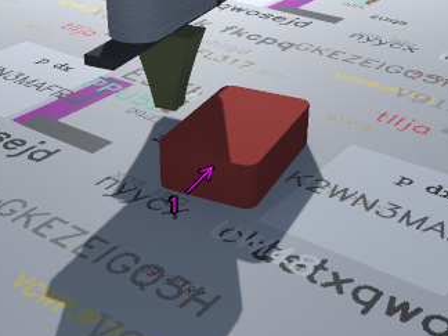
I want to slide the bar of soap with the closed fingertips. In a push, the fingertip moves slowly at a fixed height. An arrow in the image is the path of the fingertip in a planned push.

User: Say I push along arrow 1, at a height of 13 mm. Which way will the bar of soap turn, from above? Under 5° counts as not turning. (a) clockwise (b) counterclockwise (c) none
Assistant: c
